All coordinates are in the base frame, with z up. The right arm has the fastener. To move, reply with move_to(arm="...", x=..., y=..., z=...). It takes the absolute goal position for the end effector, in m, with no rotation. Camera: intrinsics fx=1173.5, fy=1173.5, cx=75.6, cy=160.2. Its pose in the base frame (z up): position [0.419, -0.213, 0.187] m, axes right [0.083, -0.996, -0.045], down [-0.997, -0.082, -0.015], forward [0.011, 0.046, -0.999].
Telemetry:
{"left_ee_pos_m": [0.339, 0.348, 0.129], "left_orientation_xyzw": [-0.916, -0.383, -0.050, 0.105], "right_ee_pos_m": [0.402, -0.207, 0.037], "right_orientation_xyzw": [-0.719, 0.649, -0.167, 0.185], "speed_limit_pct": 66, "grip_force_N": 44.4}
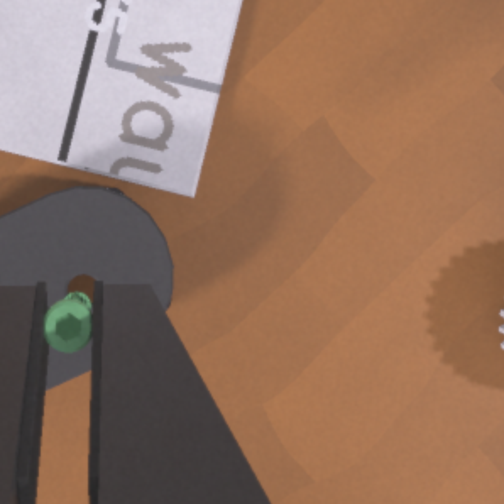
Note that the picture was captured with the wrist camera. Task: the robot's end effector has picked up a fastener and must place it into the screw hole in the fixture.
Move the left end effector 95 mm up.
move_to(arm="left", x=0.339, y=0.348, z=0.224)

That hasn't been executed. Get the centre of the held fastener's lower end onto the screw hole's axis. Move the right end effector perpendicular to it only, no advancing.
move_to(arm="right", x=0.402, y=-0.207, z=0.037)
